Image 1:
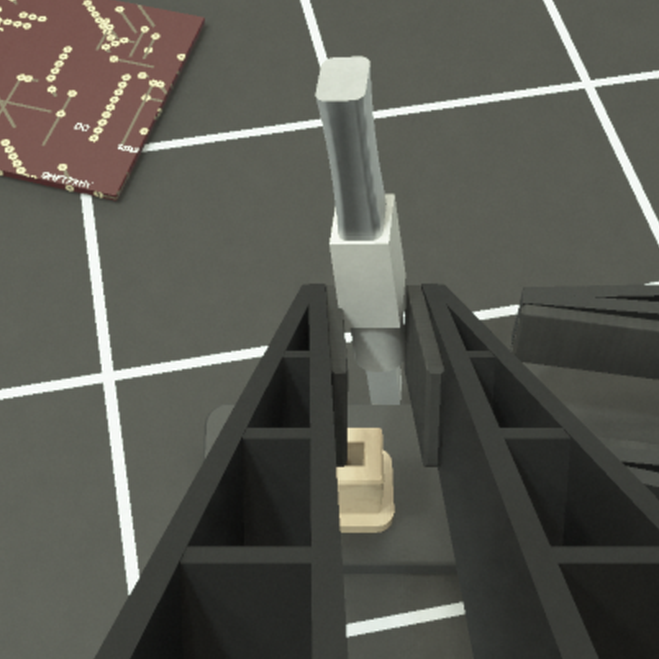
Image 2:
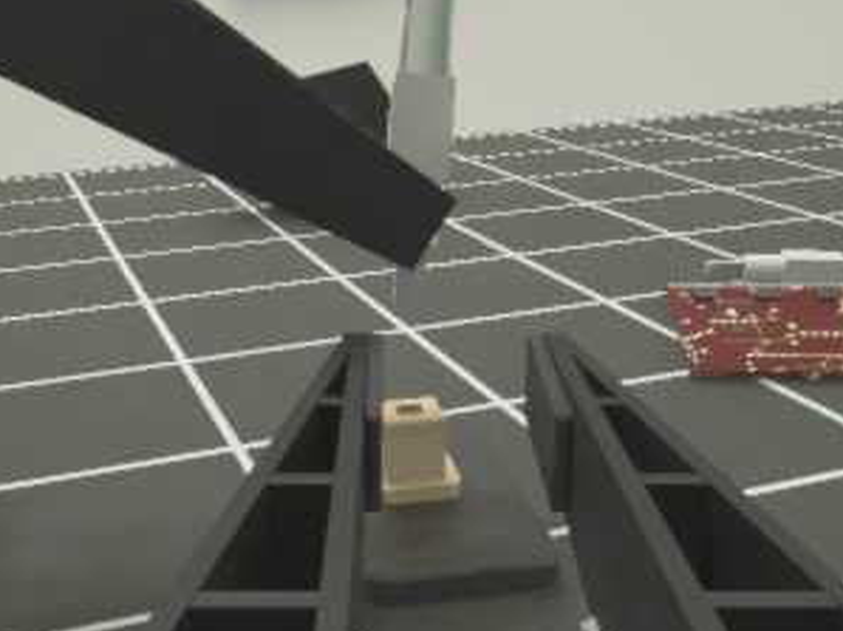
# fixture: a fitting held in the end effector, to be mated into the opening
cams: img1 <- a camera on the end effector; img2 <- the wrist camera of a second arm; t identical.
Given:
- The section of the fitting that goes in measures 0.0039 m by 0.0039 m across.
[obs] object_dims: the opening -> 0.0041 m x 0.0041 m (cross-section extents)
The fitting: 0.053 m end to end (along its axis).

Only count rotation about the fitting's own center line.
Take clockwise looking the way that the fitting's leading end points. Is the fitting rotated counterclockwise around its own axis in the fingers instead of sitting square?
no

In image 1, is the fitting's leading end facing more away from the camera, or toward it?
away
